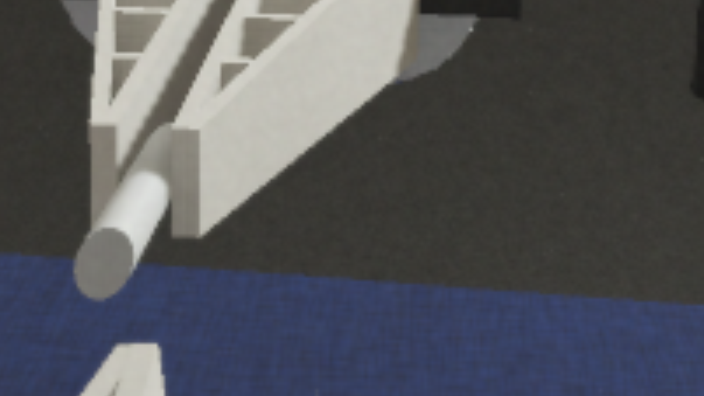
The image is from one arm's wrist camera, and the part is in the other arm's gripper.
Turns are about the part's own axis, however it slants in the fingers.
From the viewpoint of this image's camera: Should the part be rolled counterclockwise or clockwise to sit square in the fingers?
Counterclockwise

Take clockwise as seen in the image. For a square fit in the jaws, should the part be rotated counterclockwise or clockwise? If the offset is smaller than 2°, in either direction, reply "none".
Counterclockwise

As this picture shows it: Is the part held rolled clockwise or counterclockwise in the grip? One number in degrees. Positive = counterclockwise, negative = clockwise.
-23
